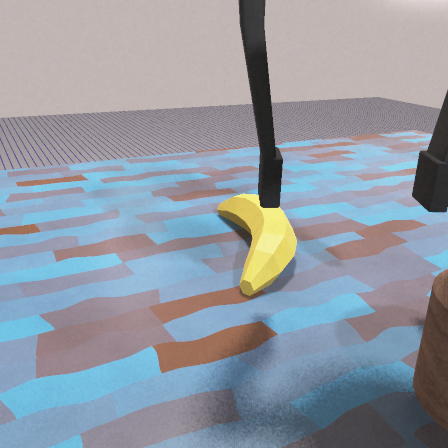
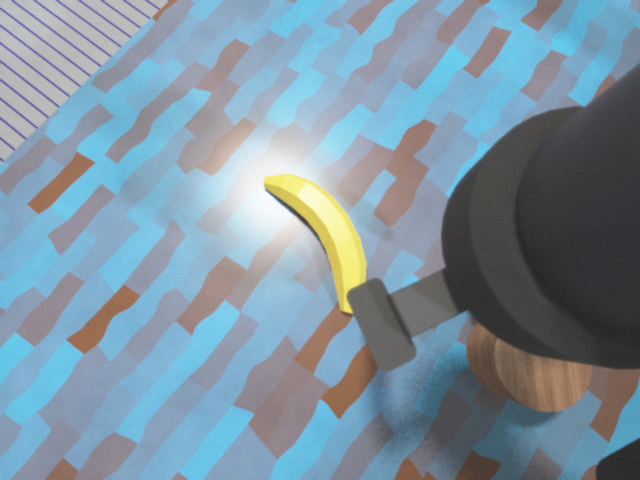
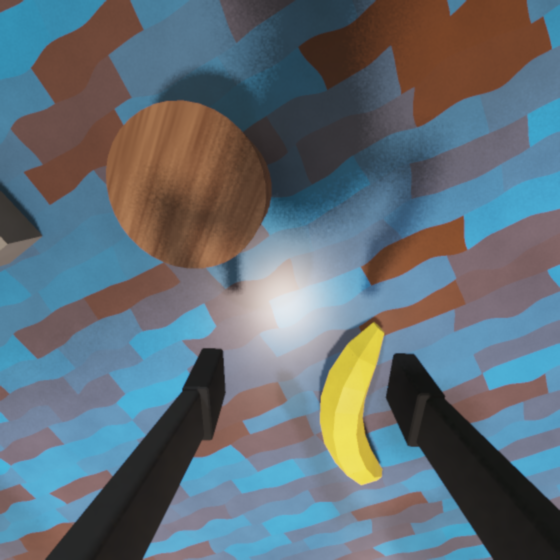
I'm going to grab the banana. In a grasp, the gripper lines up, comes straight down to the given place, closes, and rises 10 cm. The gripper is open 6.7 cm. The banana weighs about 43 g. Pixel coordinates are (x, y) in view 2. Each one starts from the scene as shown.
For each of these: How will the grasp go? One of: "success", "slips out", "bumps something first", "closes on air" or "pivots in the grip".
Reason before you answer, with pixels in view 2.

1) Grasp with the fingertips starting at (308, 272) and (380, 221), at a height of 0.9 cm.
Way in: clear.
The fingers overlap it by 1.5 cm from their tips.
Width at the pads: 3.1 cm
Once gripped, the pads press on it head-on.
Weight: about 43 g
Center of mass: (326, 228), 1.8 cm horizontally from the middle of where it's gripped
The pads can hold that.
Answer: success

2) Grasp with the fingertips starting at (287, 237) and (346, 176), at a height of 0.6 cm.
Way in: clear.
The fingers overlap it by 1.7 cm from their tips.
Width at the pads: 2.7 cm
Once gripped, the pads press on it about 5° from head-on.
Weight: about 43 g
Center of mass: (326, 228), 1.8 cm horizontally from the middle of where it's gripped
The pads can hold that.
Answer: success

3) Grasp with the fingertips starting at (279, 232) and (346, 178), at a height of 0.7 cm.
Way in: clear.
The fingers overlap it by 1.7 cm from their tips.
Width at the pads: 2.8 cm
Once gripped, the pads press on it head-on.
Weight: about 43 g
Center of mass: (326, 228), 2.1 cm horizontally from the middle of where it's gripped
The pads can hold that.
Answer: success
